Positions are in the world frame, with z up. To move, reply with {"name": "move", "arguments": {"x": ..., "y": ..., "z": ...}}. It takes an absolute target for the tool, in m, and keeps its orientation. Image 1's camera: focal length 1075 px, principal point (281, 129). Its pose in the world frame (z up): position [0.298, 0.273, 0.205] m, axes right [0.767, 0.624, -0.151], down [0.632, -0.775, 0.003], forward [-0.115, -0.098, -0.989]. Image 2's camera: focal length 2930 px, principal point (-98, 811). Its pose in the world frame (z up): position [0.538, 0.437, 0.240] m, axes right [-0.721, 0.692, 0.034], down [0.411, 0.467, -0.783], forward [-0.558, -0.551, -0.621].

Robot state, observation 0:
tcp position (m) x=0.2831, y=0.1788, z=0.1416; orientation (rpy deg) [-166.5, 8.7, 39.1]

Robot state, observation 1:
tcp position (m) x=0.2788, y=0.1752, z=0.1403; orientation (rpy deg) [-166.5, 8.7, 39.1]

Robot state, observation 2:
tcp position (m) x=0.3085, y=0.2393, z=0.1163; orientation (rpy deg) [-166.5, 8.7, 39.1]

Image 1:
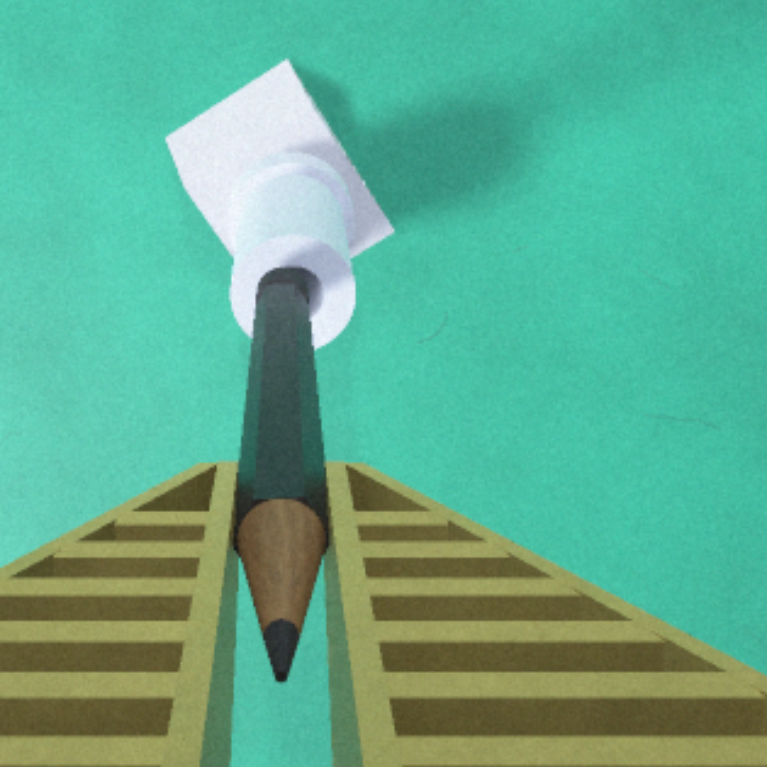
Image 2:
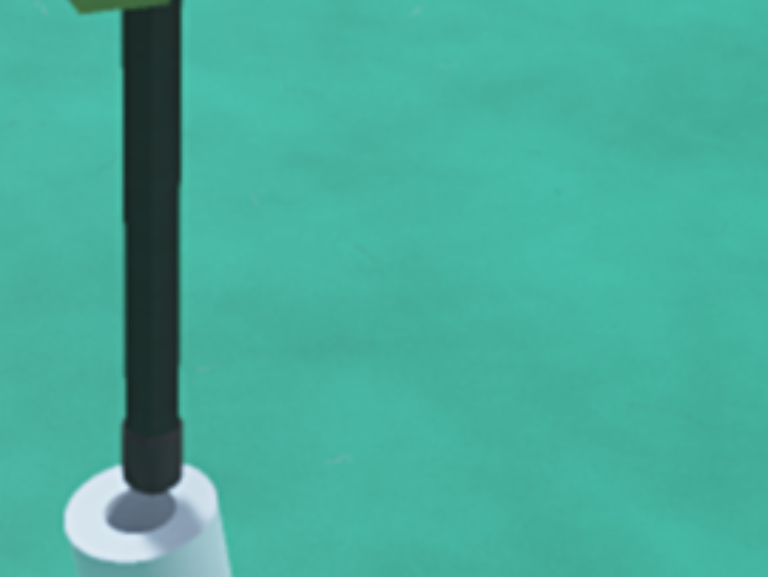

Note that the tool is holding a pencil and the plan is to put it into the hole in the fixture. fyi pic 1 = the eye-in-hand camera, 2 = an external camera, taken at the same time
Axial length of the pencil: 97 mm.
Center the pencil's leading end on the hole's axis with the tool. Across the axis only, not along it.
{"name": "move", "arguments": {"x": 0.3109, "y": 0.2388, "z": 0.1156}}
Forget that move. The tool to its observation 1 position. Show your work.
Now at x=0.3085, y=0.2393, z=0.1163
Move by x=-0.0297, y=-0.0641, z=0.0240
x: 0.3085 - 0.0297 = 0.2788
y: 0.2393 - 0.0641 = 0.1752
z: 0.1163 + 0.0240 = 0.1403
Final answer: {"name": "move", "arguments": {"x": 0.2788, "y": 0.1752, "z": 0.1403}}
